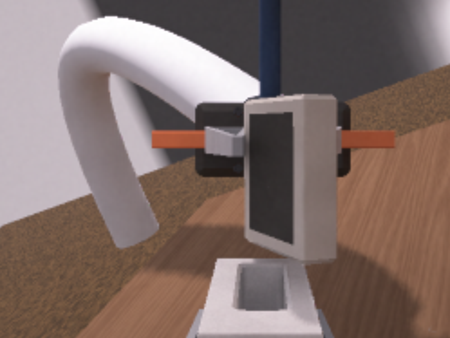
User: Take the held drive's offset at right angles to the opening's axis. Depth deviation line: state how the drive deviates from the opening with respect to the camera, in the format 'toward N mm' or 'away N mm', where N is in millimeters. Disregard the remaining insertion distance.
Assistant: away 16 mm
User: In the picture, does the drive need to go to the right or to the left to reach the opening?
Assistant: It needs to go to the left.
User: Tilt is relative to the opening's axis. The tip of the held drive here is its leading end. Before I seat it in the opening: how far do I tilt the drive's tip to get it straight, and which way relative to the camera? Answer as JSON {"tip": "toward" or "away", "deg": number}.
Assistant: {"tip": "away", "deg": 3}
